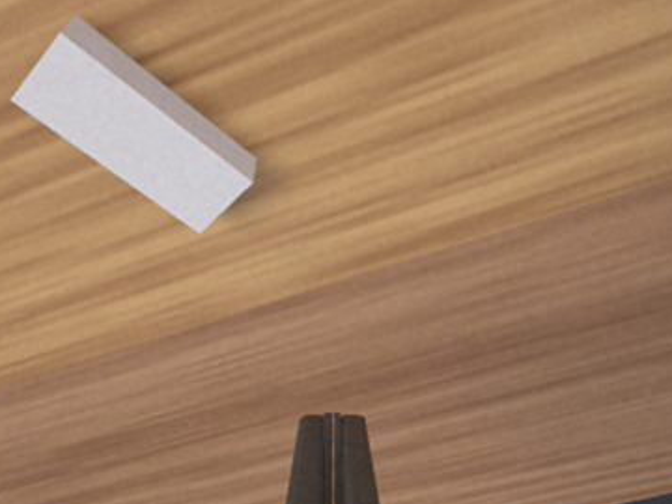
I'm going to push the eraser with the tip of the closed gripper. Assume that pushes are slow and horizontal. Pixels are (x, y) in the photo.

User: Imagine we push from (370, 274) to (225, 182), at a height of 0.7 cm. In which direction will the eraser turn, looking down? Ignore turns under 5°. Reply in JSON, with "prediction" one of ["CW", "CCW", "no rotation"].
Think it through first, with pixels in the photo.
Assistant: In the photo, it goes mostly left.
The center of mass is at (142, 131).
The push's line passes through the center of mass.
Pushing left, through the center of mass, slides it with almost no turn.
Answer: {"prediction": "no rotation"}
